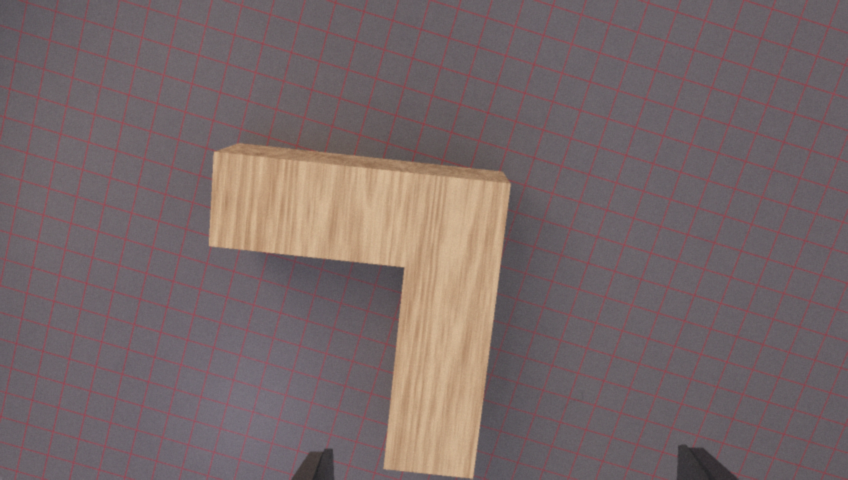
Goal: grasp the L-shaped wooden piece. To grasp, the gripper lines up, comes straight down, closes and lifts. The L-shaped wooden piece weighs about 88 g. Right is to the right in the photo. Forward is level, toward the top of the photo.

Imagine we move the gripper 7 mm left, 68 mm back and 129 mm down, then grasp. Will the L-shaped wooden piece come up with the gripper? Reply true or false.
false

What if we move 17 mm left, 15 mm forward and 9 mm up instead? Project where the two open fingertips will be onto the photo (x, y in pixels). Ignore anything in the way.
[217, 406] and [589, 402]

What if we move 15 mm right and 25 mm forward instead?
[424, 329] and [781, 324]

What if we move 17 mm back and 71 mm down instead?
[368, 402] and [592, 399]

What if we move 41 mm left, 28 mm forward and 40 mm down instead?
[161, 257] and [435, 252]
